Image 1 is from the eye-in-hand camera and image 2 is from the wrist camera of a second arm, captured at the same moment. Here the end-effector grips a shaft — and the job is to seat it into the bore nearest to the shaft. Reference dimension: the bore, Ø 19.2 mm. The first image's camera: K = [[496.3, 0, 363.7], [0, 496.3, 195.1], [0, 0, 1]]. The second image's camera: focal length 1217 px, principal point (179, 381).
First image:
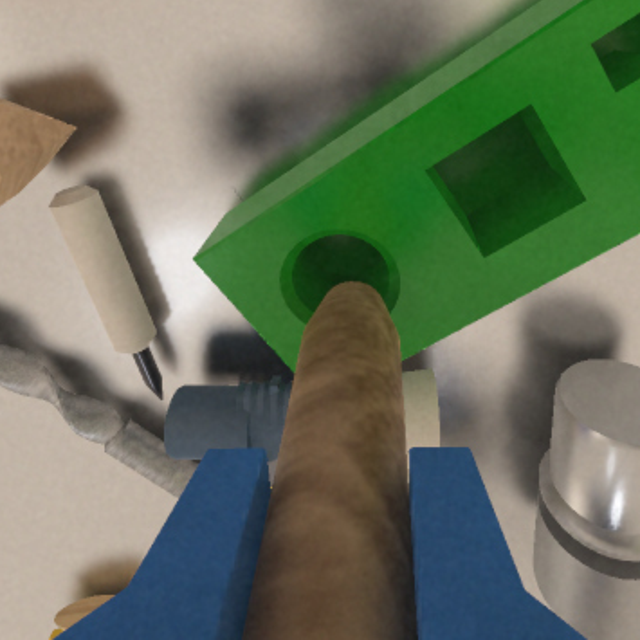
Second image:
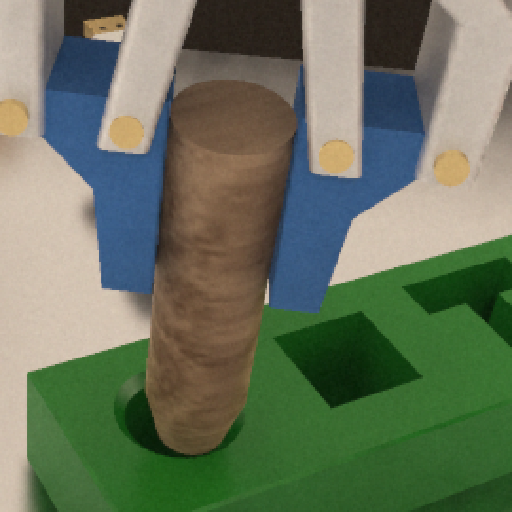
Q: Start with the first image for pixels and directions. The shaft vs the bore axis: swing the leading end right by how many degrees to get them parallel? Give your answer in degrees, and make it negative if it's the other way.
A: 1
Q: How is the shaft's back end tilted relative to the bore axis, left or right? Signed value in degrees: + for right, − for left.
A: 1
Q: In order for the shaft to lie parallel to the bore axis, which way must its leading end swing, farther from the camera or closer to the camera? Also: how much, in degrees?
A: 4 degrees farther
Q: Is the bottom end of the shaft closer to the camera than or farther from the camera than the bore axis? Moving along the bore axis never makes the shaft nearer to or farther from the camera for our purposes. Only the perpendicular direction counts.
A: farther
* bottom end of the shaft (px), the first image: (353, 306)
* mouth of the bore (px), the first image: (340, 284)
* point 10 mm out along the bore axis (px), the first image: (335, 314)
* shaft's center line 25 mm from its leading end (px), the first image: (346, 412)
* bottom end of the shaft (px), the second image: (190, 428)
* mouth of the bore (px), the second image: (179, 410)
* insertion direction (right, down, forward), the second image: [-0.09, 0.72, 0.68]
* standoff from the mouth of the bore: 1 mm
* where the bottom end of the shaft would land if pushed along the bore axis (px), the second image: (190, 430)
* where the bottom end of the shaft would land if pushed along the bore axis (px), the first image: (353, 305)
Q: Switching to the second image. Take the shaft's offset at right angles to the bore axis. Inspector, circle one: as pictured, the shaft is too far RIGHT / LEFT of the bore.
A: Right
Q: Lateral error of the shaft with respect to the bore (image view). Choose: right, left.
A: Right
